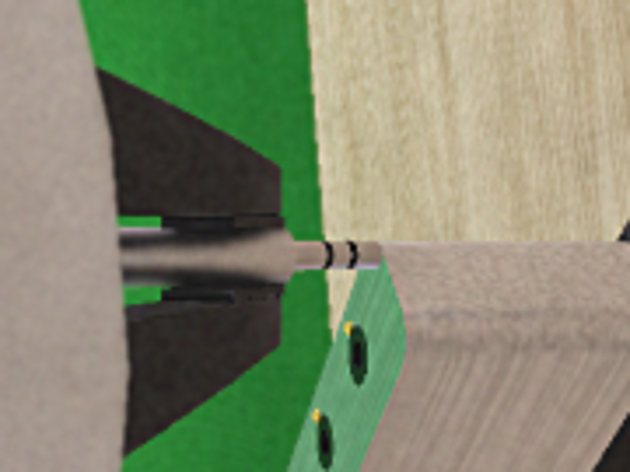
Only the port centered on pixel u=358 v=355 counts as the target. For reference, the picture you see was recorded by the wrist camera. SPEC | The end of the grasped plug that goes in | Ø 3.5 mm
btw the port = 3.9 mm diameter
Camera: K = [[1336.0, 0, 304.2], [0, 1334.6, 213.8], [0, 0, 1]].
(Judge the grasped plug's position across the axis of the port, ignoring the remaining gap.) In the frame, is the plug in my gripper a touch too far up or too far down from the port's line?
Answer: up
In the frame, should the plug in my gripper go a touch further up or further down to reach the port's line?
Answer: down
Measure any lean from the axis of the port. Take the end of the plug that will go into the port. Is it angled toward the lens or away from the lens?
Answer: Away from the lens
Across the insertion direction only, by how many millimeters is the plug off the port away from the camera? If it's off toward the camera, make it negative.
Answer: -17.9 mm
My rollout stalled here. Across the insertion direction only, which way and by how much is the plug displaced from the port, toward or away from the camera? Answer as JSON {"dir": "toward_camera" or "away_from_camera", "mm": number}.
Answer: {"dir": "toward_camera", "mm": 17.9}
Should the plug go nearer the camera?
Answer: No
